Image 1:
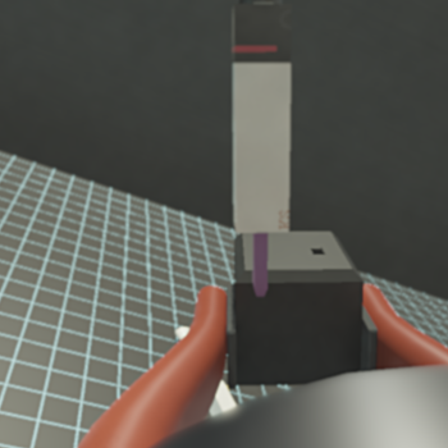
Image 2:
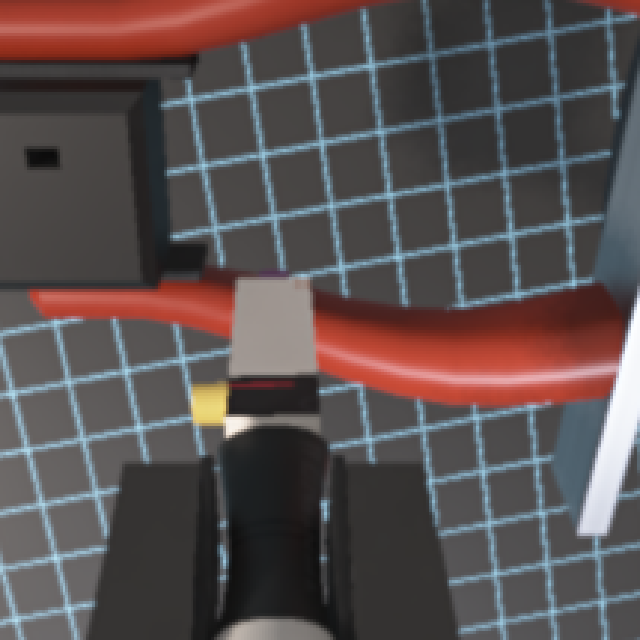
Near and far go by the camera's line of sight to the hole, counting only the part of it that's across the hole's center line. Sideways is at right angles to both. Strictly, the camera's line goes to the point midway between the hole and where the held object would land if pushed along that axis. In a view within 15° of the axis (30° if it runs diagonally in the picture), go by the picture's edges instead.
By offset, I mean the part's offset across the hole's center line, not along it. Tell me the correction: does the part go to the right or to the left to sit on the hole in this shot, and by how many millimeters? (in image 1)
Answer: To the right, 11.1 millimeters
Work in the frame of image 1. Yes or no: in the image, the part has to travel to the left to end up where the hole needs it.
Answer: No
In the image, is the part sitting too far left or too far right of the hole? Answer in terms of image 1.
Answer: Left
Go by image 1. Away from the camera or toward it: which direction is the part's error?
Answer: Toward the camera.
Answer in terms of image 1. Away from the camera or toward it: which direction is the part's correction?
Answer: Away from the camera.
